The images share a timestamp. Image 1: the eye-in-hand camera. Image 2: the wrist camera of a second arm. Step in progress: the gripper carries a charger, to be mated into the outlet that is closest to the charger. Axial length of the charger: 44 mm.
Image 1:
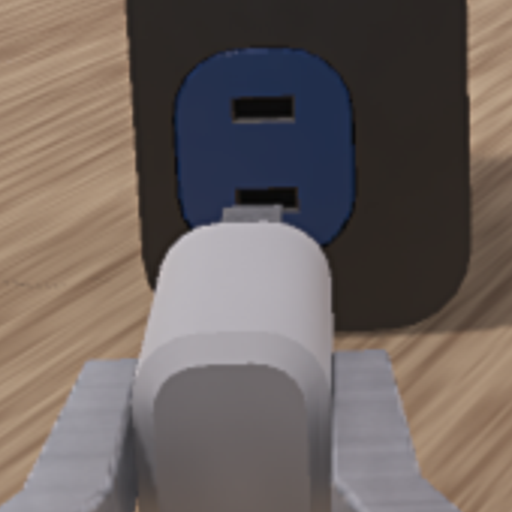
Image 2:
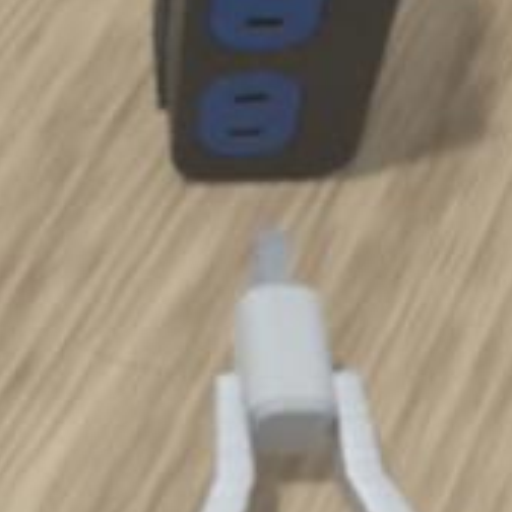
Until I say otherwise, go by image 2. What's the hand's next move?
It's lined up and straight, so slide it straight in.
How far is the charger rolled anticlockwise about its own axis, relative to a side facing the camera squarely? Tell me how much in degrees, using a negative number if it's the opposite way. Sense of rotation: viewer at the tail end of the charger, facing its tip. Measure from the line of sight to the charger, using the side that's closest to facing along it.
-10
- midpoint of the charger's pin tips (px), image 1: (255, 264)
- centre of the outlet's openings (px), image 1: (265, 155)
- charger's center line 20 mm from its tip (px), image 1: (246, 346)
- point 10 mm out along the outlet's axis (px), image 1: (262, 182)
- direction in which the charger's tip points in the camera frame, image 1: [-0.02, -0.24, 0.97]
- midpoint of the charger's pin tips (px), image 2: (266, 247)
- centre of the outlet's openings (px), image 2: (248, 117)
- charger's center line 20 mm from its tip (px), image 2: (276, 328)
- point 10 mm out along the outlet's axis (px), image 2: (253, 152)
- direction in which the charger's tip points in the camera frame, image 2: [-0.02, -0.84, 0.54]
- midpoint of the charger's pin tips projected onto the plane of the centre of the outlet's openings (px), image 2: (250, 117)
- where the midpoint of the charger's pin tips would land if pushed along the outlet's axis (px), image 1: (267, 155)
